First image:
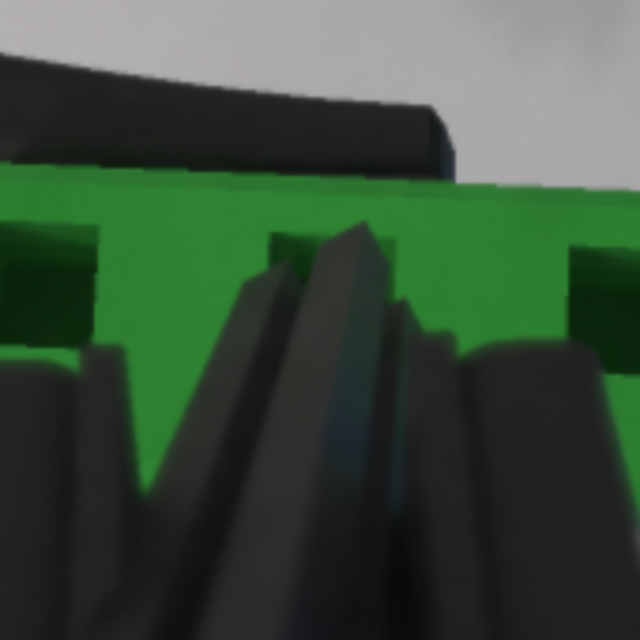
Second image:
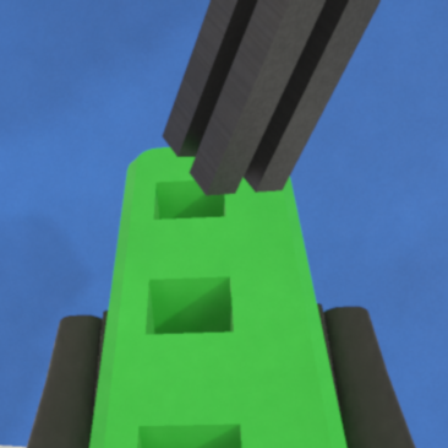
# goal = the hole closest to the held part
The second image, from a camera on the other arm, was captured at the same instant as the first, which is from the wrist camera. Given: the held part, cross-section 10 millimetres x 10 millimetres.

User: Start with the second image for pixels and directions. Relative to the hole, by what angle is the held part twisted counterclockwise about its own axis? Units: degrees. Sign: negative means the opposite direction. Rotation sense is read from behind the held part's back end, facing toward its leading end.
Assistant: 30
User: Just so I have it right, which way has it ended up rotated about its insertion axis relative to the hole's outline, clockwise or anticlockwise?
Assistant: Anticlockwise
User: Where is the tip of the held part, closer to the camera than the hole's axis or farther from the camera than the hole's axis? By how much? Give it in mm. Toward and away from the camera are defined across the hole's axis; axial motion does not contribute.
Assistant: 0 mm
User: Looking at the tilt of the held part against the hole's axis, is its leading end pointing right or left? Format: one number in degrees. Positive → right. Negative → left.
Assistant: -21
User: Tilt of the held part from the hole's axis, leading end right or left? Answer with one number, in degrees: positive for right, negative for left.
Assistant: -21
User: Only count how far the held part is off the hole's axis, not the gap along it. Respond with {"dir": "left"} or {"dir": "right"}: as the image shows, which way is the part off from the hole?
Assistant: {"dir": "right"}
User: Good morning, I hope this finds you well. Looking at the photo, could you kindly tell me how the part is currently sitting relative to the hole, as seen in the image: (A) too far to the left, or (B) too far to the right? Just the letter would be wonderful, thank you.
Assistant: B
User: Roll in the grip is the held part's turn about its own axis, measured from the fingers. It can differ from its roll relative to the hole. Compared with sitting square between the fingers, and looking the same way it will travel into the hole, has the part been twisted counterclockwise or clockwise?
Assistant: counterclockwise
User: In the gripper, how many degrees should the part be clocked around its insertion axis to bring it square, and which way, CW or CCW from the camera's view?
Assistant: 26° CW
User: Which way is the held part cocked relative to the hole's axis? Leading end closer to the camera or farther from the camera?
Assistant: Farther
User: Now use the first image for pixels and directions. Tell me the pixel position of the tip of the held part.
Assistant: (335, 310)
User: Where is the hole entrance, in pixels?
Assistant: (330, 297)
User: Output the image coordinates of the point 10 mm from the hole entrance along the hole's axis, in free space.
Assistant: (333, 275)
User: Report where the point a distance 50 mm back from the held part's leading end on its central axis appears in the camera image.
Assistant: (290, 511)
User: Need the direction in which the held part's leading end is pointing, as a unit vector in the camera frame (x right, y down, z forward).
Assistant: [0.12, -0.22, 0.97]
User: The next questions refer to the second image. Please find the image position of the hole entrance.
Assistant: (189, 304)
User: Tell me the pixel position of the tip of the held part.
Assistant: (221, 163)
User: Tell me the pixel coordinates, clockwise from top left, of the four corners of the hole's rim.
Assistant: (149, 279), (230, 276), (234, 332), (145, 334)
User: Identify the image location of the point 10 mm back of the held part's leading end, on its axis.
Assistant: (258, 80)
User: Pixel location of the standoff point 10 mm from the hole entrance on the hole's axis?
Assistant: (185, 238)
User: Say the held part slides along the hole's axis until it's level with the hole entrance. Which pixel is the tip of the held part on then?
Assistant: (224, 302)
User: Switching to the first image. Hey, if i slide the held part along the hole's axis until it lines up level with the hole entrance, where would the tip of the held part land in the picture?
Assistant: (329, 350)
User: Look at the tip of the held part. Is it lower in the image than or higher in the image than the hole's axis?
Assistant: Lower
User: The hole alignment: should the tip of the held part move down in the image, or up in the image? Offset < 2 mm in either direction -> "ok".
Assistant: Up
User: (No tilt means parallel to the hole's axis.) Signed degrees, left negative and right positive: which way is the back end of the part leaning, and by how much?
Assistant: -4°
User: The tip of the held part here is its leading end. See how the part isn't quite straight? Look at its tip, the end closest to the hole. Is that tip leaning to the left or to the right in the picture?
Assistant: Right
